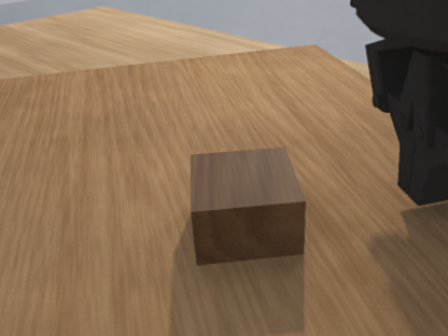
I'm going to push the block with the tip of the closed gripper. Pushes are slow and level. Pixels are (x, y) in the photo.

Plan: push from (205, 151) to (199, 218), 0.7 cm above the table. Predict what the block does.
It slides, and turns counterclockwise by about 40° (seen from above).
